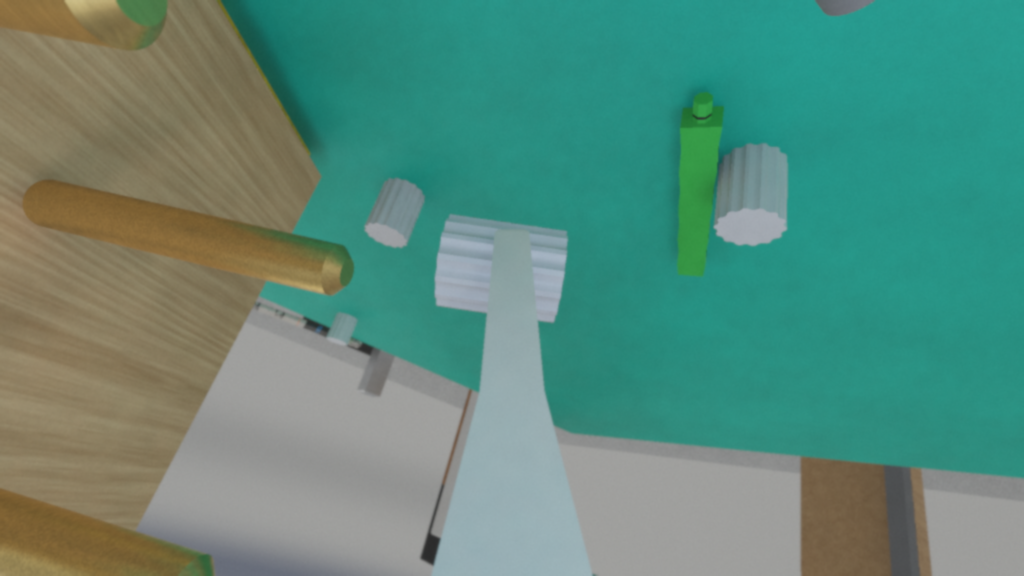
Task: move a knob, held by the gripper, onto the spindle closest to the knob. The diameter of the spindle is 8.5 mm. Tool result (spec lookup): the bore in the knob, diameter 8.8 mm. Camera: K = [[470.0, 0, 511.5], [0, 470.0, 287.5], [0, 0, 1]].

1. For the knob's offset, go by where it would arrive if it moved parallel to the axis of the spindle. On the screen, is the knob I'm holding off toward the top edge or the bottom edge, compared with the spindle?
top
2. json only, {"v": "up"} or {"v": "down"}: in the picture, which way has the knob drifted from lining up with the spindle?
{"v": "up"}
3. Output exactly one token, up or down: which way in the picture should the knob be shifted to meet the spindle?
down
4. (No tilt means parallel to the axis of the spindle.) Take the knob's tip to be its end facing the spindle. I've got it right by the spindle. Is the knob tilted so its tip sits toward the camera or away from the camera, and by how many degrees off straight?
Tip toward the camera, 6°
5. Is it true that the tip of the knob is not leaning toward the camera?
No
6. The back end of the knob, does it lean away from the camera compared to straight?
Yes
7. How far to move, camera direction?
8.5 mm toward the camera.
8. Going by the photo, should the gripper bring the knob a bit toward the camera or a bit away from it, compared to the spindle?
A bit toward the camera, 8.5 mm.
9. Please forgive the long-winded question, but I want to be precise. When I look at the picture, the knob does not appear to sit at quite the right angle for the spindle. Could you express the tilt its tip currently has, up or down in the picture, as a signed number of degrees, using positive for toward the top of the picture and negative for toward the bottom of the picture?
-5°
